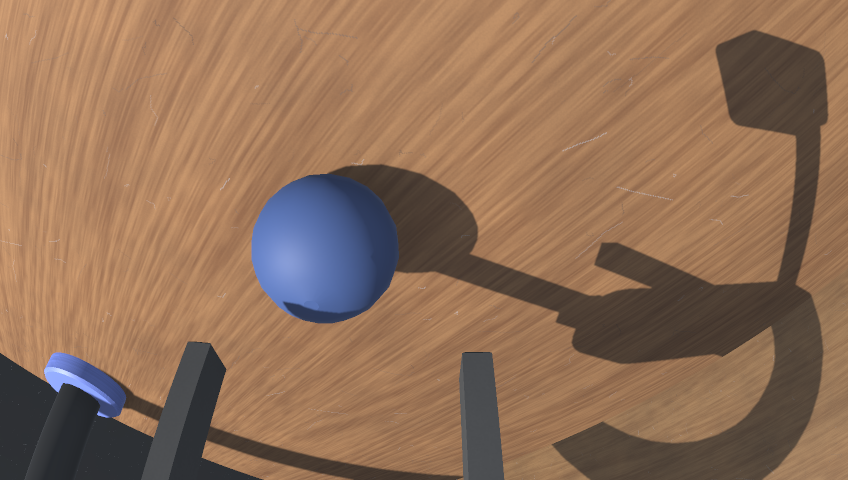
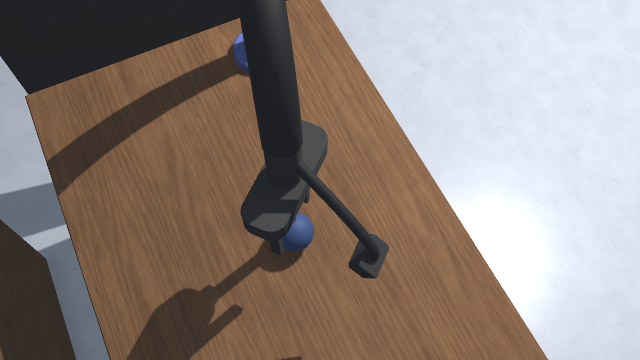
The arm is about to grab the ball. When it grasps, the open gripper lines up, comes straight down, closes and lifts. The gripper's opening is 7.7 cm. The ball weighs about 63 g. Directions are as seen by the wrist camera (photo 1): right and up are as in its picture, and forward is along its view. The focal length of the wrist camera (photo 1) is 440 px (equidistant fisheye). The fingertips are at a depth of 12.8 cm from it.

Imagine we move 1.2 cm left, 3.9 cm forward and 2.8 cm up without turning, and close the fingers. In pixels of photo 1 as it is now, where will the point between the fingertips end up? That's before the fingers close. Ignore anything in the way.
(323, 264)

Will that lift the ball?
Yes.
